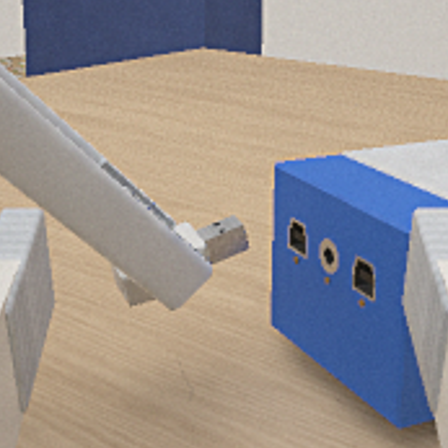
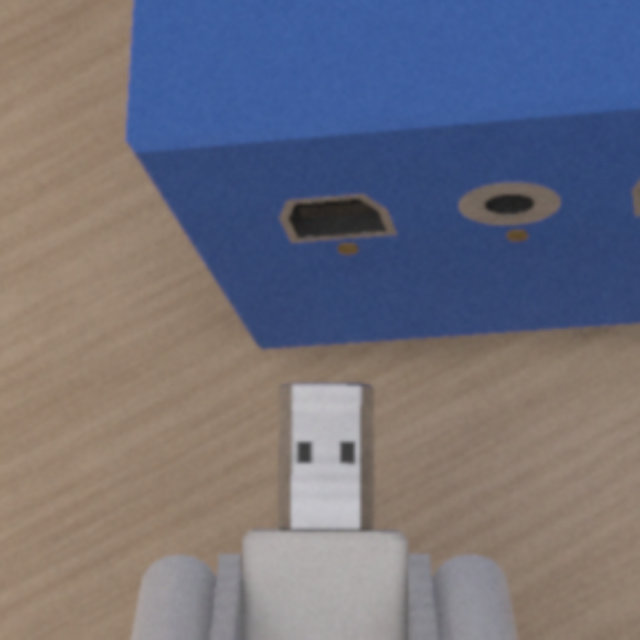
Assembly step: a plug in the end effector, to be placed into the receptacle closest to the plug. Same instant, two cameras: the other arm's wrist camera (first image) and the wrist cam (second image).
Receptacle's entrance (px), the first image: x=297, y=237
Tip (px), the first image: x=241, y=230
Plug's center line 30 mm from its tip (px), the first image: x=136, y=274
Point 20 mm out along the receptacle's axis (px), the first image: x=232, y=247
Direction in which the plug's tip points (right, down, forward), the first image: [0.89, -0.36, 0.27]
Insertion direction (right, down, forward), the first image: [0.90, -0.12, 0.43]
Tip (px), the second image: x=326, y=384
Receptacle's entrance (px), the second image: x=334, y=218
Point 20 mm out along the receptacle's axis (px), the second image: x=335, y=430
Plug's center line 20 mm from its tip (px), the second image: x=324, y=630
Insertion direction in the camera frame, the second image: [0.00, -0.87, 0.49]
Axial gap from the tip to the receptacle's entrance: 17.5 mm
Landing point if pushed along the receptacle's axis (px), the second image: x=326, y=197
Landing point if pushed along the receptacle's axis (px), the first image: x=298, y=221

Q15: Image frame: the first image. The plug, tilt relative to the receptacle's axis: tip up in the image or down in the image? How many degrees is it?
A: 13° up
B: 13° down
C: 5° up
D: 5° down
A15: A

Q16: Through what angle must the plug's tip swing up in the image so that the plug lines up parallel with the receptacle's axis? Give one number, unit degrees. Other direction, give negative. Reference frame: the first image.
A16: -13

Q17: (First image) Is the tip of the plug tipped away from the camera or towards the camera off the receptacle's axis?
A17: Towards

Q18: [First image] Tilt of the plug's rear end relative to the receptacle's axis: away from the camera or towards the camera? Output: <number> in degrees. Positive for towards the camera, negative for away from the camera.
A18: -10

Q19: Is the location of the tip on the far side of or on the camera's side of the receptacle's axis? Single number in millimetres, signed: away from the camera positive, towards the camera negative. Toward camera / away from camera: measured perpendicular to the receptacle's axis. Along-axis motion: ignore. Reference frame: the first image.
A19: -1.8

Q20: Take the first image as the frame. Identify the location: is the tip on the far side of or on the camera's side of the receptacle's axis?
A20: Camera's side

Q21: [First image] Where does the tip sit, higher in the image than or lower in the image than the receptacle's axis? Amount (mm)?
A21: Higher, 4.1 mm

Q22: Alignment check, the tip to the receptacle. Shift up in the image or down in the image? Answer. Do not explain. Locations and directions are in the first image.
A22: Down

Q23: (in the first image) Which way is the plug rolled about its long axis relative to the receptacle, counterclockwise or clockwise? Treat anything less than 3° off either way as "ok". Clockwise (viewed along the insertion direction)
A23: Clockwise

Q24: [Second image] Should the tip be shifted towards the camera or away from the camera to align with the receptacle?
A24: Away

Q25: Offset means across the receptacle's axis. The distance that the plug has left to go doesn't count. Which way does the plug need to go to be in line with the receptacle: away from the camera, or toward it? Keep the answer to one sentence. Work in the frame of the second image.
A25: It needs to go away from the camera.
